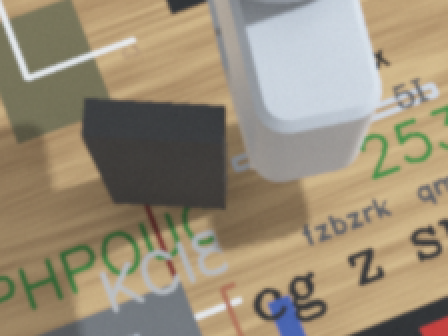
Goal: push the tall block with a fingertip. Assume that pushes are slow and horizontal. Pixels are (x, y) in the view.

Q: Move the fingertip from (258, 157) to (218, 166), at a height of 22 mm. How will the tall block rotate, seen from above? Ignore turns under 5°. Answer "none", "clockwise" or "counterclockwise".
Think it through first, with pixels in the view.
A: In the view, it goes mostly left.
The center of mass is at (163, 160). Projected to the push's height, it's at (167, 176).
The push's line passes through the center of mass.
Pushing left, through the center of mass, slides it with almost no turn.
Answer: none
